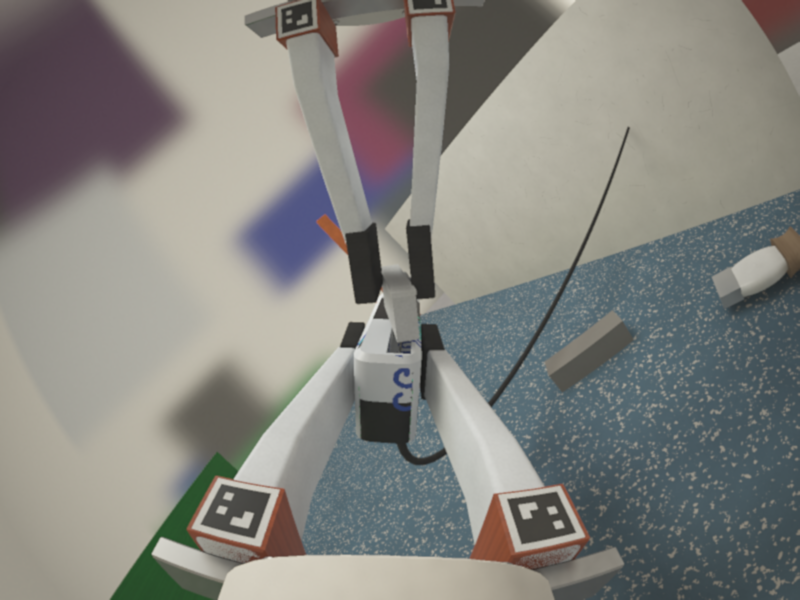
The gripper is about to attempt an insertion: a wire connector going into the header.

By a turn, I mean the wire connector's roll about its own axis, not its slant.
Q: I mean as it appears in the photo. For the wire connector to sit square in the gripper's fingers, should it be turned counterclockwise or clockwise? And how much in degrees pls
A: 12° clockwise

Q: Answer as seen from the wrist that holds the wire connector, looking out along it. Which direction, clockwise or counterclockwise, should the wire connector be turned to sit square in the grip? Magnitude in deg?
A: 12° clockwise

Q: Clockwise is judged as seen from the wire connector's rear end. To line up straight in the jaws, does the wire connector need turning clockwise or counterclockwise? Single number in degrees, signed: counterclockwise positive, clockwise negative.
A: -12
